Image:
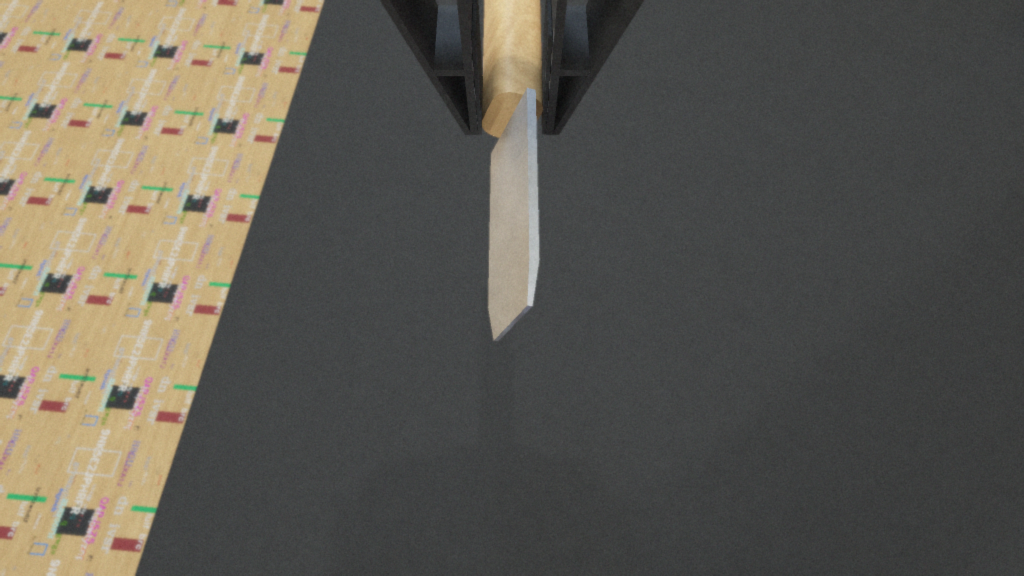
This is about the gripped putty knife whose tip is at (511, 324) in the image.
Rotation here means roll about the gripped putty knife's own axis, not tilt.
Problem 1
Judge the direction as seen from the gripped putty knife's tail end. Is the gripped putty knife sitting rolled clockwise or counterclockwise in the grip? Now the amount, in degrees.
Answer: 20° counterclockwise

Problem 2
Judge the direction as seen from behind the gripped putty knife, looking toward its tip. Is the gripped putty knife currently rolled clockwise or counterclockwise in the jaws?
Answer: Counterclockwise

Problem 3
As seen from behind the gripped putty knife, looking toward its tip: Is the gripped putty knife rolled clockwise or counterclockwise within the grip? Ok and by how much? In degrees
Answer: 20° counterclockwise

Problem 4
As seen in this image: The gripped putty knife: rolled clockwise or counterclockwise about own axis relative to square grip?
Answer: Clockwise
